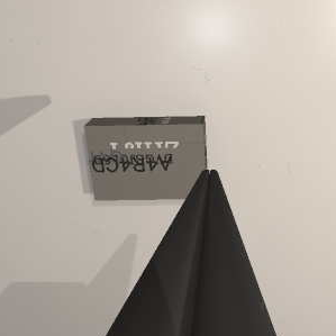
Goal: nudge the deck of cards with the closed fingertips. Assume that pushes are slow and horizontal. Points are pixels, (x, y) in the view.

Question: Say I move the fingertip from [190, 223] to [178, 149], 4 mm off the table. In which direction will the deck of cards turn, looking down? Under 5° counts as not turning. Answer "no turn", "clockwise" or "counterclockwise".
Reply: counterclockwise
